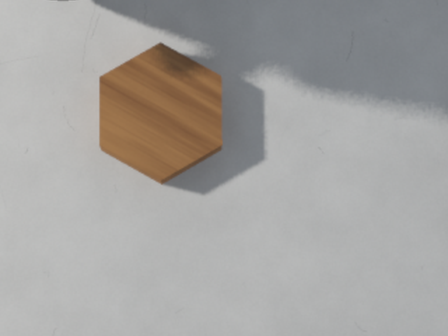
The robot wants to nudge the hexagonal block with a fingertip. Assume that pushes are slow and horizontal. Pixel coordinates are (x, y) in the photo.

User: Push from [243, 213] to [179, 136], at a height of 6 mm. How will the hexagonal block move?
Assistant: It slides along with almost no turn.
